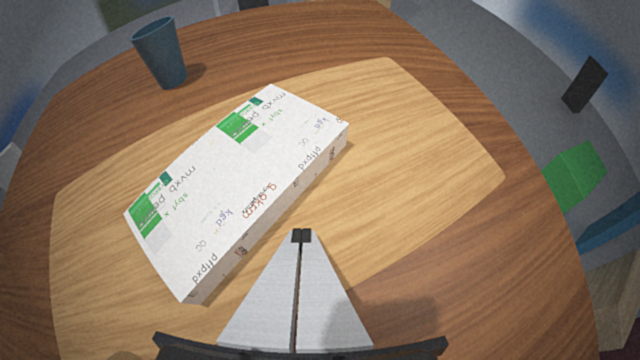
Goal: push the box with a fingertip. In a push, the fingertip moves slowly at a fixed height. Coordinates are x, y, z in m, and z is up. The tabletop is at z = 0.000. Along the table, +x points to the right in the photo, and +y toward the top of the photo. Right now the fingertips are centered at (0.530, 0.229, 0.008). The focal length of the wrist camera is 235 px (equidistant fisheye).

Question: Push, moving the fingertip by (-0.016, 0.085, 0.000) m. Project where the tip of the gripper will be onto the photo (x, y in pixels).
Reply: (288, 141)

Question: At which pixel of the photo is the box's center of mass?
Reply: (234, 177)

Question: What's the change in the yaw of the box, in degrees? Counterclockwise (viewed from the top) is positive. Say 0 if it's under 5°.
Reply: 24
